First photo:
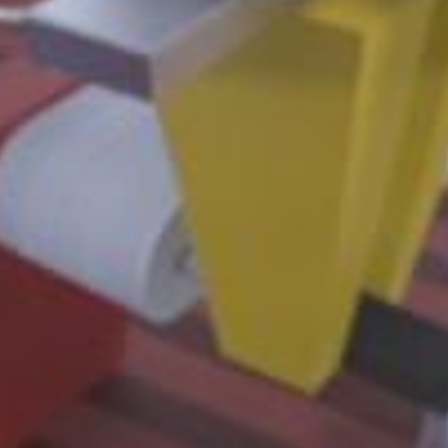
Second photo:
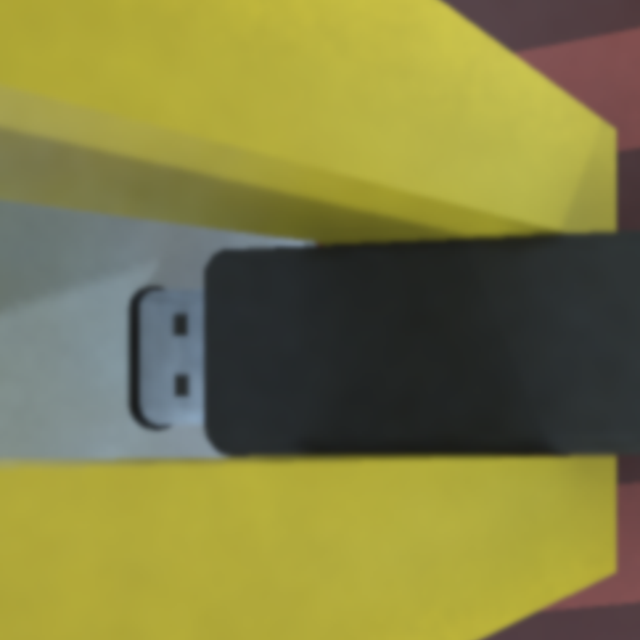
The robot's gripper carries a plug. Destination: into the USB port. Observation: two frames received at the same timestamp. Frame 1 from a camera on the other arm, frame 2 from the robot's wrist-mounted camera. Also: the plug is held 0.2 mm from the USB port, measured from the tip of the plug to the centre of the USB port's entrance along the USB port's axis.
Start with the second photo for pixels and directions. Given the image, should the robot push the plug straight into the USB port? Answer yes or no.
Yes. It's lined up and straight, so guide it straight in.
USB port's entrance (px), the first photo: [190, 254]
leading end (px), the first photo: [191, 254]
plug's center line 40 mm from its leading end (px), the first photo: [419, 359]
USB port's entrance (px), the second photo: [155, 358]
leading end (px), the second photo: [158, 357]
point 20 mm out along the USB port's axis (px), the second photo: [431, 353]
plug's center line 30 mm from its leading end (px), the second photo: [583, 346]
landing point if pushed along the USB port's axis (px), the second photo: [155, 357]
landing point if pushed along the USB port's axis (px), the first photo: [190, 254]
